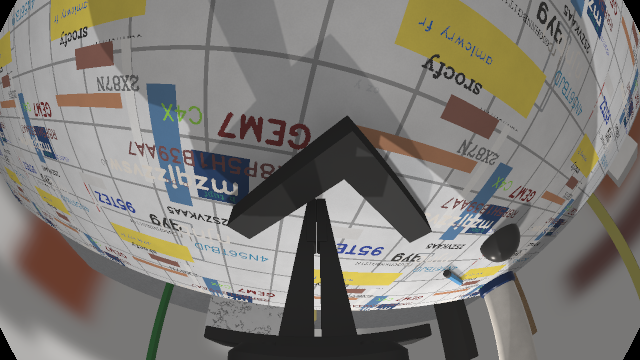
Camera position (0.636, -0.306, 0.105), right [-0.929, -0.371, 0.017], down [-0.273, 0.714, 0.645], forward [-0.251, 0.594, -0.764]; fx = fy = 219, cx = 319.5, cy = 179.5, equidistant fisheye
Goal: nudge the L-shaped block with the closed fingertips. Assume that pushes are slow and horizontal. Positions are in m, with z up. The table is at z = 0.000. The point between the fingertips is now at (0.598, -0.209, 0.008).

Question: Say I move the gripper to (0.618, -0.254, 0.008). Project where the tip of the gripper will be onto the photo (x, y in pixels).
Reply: (311, 139)

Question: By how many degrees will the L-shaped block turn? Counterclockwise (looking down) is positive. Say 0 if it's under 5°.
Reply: -28
